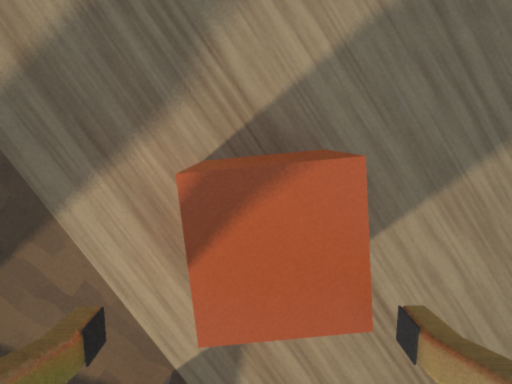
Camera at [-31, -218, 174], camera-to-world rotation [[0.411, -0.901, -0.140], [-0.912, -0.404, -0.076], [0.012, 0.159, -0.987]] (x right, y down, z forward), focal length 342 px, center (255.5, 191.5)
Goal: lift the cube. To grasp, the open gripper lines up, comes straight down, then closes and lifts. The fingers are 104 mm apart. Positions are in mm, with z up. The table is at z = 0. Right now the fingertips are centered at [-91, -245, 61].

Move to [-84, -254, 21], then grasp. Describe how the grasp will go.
It's held firmly, and lifts cleanly.

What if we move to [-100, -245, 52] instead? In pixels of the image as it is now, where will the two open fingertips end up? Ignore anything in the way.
[107, 331] and [375, 329]

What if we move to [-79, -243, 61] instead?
[113, 294] and [408, 292]

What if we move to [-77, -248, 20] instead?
[159, 255] and [380, 254]

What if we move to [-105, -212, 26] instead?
[59, 281] and [287, 280]

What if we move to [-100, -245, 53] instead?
[106, 331] and [376, 330]

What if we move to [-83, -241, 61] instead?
[102, 300] and [396, 299]
